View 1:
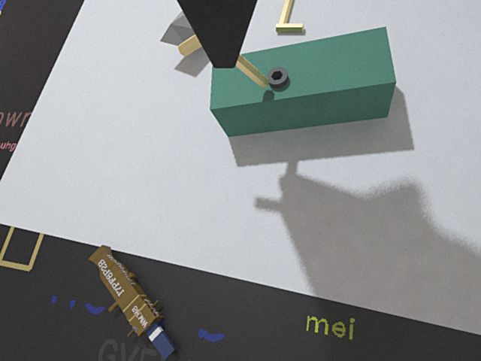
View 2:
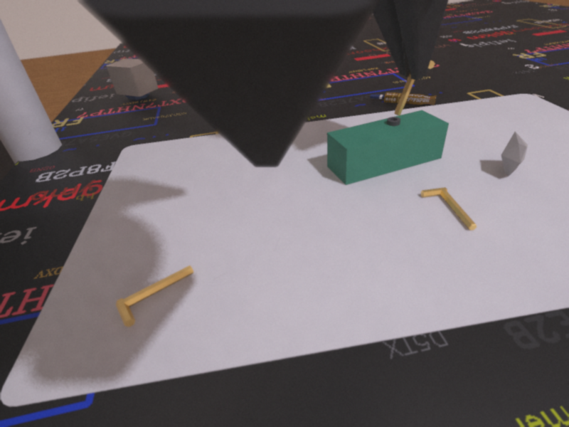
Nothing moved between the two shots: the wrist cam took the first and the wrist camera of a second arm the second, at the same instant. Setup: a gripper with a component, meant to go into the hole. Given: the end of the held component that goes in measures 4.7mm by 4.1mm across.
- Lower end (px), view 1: (265, 83)
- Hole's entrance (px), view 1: (277, 75)
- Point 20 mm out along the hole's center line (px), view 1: (267, 40)
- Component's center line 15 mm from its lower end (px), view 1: (243, 65)
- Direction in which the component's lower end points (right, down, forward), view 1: [0.61, 0.24, 0.76]
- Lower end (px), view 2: (397, 114)
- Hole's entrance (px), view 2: (393, 119)
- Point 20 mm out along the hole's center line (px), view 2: (397, 89)
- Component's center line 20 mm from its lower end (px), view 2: (408, 85)
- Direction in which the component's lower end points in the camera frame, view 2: [-0.25, 0.86, 0.43]
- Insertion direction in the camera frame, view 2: [0.08, 0.79, 0.60]
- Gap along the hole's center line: 0.9 mm
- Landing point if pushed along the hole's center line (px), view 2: (396, 116)
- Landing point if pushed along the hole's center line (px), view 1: (265, 84)

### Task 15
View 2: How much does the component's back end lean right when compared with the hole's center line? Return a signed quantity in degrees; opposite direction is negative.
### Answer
15

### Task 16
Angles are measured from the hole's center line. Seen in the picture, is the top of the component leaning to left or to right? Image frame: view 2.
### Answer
right

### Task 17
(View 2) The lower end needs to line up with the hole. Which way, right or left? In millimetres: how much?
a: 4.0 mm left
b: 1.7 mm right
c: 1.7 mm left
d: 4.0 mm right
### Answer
c

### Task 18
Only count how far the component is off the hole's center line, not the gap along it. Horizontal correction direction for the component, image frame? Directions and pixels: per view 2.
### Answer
left

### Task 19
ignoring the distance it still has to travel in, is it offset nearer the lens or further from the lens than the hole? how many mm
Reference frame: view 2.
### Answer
further from the lens, 5.9 mm

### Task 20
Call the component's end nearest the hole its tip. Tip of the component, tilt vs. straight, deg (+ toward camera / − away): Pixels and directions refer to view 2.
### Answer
16°

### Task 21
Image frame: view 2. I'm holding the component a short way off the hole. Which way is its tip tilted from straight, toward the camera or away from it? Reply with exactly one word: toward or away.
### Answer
toward
